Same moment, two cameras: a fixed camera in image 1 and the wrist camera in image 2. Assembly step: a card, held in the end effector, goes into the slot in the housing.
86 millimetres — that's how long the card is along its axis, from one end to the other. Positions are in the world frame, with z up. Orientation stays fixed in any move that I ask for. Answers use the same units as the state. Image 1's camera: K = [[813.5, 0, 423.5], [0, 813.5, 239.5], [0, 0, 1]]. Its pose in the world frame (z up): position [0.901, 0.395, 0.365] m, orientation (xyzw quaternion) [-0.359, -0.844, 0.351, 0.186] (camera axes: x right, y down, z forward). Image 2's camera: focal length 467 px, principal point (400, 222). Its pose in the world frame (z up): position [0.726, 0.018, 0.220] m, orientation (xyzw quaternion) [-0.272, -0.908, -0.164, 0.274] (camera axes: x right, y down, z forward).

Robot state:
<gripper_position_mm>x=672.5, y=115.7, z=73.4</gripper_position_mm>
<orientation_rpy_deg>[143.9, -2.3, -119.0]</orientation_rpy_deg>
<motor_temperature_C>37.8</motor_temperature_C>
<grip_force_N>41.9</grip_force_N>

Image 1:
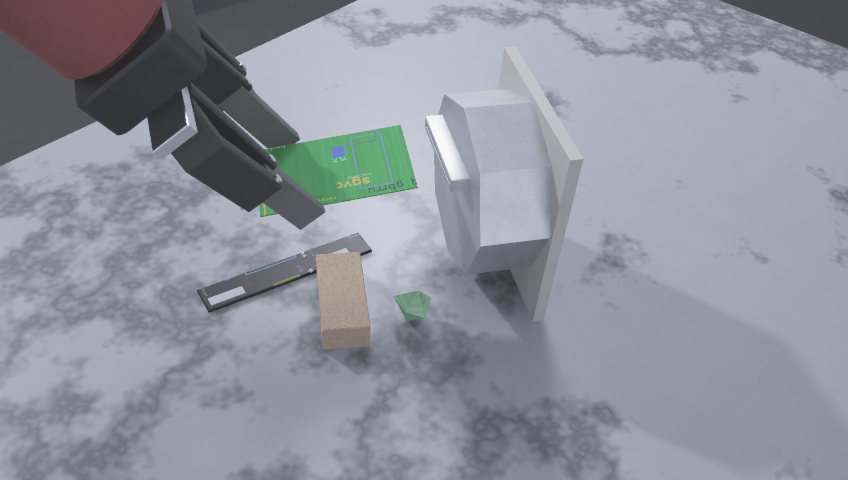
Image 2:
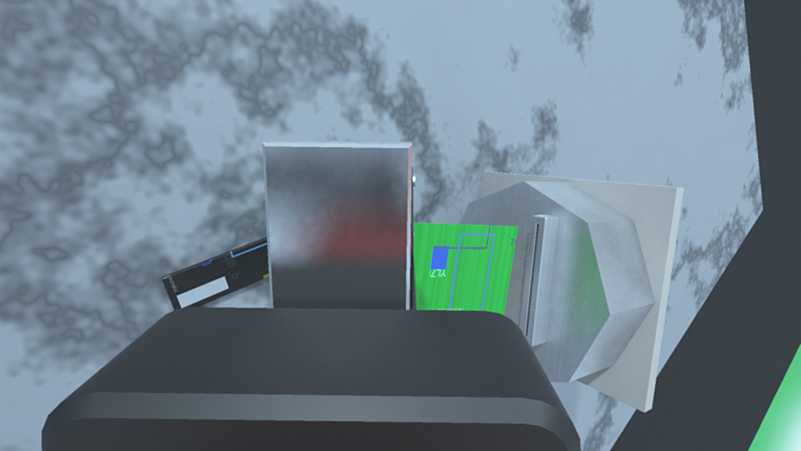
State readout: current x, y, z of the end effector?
x=672.5, y=115.7, z=73.4
